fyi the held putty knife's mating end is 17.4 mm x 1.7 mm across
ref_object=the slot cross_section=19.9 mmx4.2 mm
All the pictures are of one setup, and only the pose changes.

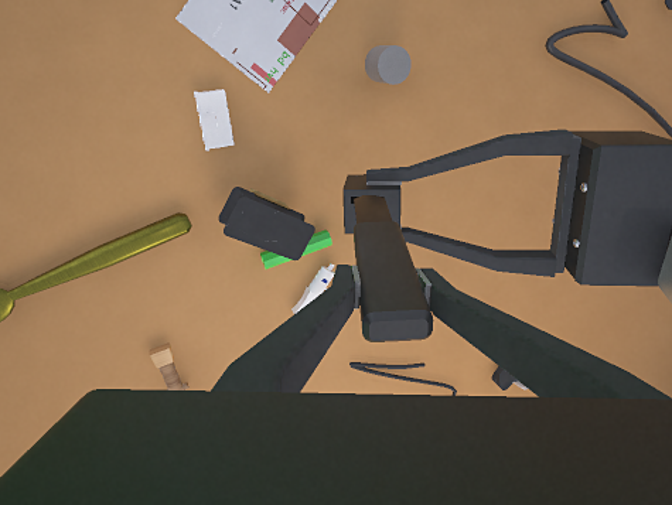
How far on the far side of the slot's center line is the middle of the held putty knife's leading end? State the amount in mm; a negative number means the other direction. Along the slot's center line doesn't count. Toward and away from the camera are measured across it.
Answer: -5

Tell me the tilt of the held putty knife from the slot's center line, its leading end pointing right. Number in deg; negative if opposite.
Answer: -5.7

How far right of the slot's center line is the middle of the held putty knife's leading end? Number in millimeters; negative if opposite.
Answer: 0
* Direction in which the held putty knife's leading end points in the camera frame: [-0.05, -0.31, 0.95]

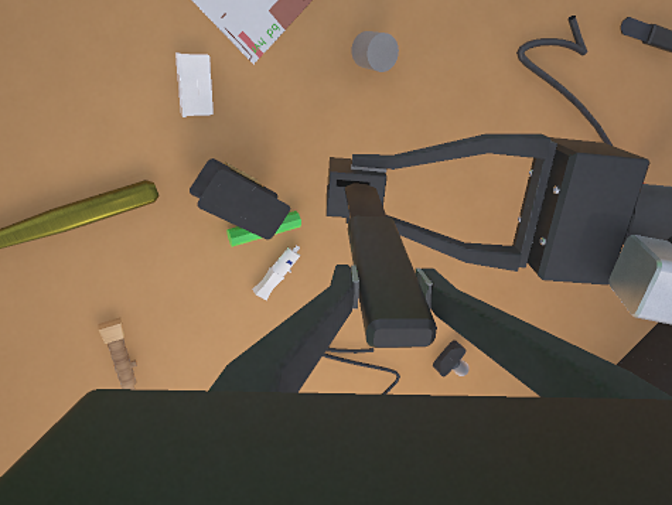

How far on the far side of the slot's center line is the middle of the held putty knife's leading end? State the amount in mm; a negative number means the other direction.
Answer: -3

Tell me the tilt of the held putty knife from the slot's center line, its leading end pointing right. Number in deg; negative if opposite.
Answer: -1.4

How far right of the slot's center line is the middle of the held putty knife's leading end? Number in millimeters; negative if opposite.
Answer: +3
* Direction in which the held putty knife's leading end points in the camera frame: [-0.10, -0.38, 0.92]
